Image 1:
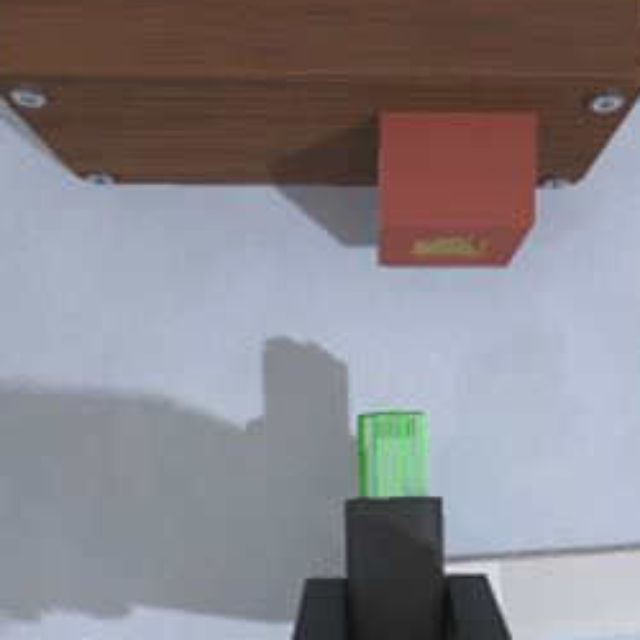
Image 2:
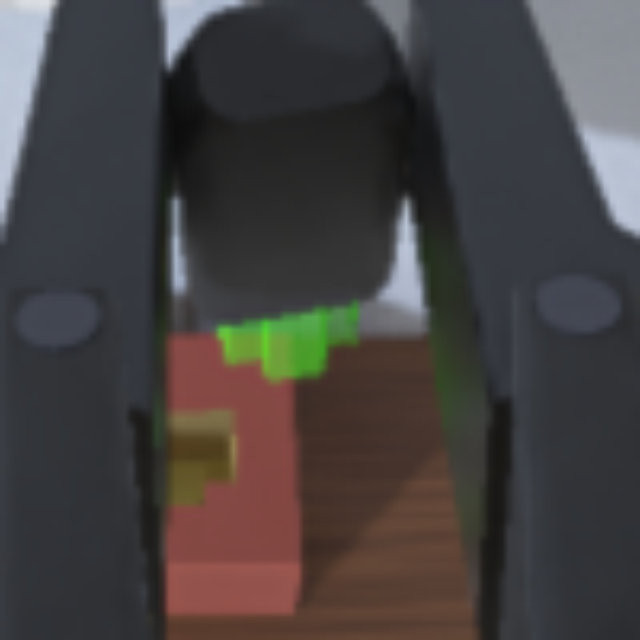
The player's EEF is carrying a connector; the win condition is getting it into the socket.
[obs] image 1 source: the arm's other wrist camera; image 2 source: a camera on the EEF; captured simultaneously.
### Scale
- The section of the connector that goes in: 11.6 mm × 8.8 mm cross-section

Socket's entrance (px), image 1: [449, 248]
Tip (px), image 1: [391, 414]
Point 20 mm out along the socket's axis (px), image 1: [447, 363]
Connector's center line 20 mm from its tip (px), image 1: [394, 524]
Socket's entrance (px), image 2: [175, 446]
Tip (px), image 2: [283, 319]
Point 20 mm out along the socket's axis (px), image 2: [175, 375]
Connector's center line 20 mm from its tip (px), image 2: [286, 226]
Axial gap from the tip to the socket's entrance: 29.0 mm
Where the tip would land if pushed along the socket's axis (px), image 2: [270, 429]
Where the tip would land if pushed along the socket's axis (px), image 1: [393, 250]

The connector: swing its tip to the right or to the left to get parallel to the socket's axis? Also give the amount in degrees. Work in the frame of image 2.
2° left

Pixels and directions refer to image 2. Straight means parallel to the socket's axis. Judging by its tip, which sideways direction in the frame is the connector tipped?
Right

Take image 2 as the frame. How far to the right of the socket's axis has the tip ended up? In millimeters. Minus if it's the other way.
+9.7

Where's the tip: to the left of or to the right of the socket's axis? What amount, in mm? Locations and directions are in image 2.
9.7 mm right

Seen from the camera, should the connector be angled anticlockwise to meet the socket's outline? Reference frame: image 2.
No

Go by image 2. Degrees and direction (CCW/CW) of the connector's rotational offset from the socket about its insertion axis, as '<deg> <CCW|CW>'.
9 CCW

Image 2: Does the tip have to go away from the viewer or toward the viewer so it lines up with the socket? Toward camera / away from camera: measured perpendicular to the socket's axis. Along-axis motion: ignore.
Toward

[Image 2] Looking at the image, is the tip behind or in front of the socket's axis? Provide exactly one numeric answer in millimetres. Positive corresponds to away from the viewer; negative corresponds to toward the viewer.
+2.5
